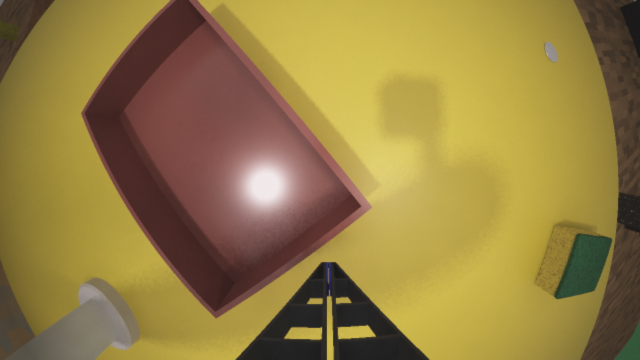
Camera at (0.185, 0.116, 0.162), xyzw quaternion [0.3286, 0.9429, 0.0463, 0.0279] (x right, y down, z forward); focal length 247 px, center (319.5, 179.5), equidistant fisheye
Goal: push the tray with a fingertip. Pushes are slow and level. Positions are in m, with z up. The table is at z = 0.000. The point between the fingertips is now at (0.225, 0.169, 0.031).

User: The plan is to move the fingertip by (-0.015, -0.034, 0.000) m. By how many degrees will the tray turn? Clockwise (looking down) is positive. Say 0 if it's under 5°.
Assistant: -8
